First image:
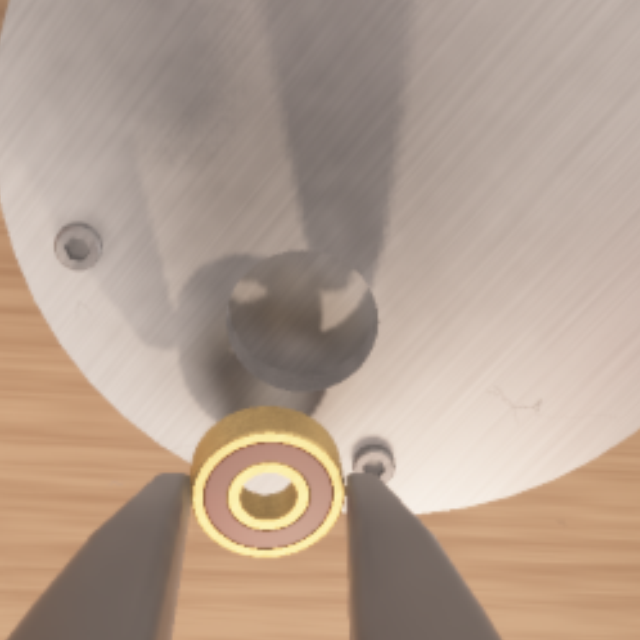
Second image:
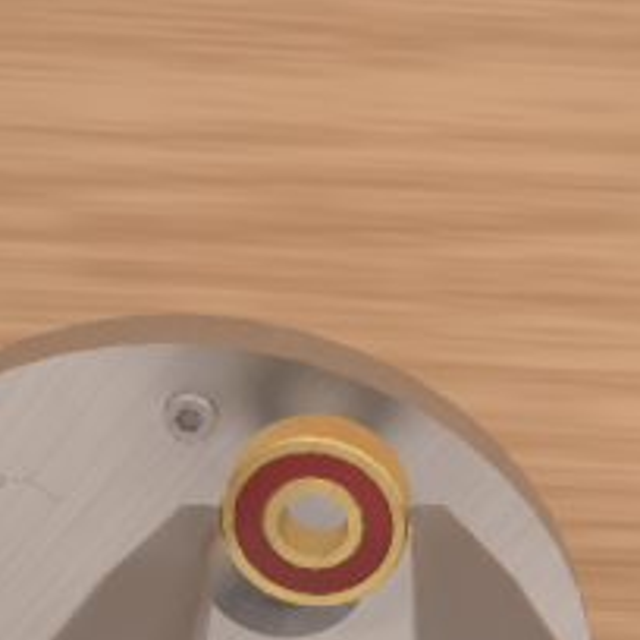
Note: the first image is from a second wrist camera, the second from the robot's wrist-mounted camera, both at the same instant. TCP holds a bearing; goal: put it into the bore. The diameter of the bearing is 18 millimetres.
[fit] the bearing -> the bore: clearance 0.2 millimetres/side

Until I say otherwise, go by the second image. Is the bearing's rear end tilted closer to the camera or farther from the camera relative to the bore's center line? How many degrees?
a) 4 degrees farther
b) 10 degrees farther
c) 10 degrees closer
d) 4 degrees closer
d
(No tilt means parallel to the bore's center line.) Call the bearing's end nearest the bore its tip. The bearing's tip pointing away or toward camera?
away
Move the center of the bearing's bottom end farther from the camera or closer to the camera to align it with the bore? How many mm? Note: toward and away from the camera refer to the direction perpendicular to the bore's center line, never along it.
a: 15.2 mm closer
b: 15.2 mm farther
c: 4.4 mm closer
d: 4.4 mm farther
b
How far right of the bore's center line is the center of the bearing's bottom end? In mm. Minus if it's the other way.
3.0
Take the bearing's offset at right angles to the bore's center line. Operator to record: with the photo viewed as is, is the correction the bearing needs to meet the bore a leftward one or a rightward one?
Leftward
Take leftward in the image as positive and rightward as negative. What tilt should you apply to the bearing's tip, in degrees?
5°
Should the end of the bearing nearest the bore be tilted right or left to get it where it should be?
left
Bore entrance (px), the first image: (302, 323)
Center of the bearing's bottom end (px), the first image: (266, 470)
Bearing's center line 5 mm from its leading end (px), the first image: (268, 494)
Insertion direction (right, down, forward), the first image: [0.00, -0.49, 0.87]
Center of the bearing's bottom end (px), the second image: (319, 499)
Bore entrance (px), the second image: (284, 569)
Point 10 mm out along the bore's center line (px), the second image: (280, 624)
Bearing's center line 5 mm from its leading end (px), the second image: (313, 522)
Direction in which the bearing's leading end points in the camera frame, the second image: [0.08, -0.46, 0.89]
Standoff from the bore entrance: 9.8 mm
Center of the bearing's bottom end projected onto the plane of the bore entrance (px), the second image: (322, 449)
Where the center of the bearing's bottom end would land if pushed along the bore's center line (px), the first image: (268, 433)
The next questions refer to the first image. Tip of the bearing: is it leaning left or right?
Left.
